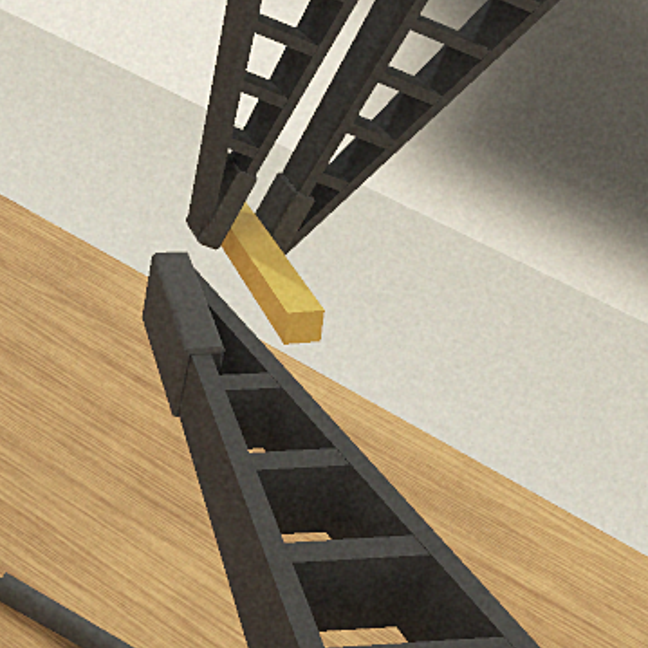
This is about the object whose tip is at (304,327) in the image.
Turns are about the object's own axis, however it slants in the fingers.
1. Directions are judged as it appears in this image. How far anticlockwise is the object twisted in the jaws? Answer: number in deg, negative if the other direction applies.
25
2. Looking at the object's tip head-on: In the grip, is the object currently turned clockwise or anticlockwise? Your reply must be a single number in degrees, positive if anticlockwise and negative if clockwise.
25
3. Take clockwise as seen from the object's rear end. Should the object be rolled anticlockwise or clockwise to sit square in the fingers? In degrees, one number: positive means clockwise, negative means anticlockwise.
-25
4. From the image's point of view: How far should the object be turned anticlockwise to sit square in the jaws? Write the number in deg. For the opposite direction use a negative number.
-25
